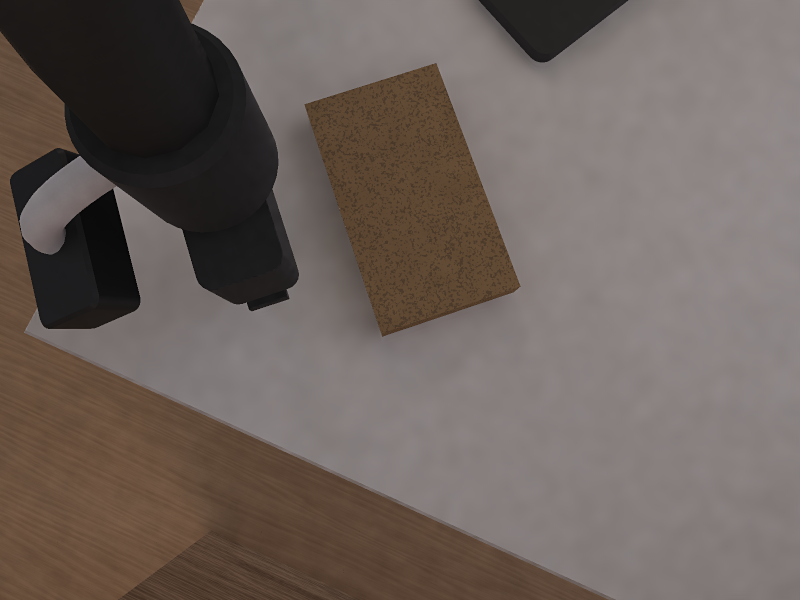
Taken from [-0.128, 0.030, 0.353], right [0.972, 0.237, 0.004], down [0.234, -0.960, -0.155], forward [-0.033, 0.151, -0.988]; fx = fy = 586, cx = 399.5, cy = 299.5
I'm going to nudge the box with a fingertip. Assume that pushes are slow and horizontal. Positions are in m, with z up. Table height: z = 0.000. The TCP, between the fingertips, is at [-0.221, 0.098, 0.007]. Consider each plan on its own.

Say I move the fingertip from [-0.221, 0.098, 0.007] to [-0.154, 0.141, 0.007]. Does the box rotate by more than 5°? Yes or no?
No

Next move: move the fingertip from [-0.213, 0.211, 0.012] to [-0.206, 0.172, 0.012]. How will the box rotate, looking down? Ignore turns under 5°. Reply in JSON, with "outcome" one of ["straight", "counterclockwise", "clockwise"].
{"outcome": "counterclockwise"}

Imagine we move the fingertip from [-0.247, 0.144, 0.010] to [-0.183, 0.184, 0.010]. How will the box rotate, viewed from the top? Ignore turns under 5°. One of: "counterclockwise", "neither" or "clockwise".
clockwise

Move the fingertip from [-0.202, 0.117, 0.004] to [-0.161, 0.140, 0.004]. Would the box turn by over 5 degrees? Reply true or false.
false

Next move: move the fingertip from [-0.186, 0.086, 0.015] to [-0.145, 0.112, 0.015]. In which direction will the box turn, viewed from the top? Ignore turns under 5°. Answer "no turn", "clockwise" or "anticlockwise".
anticlockwise
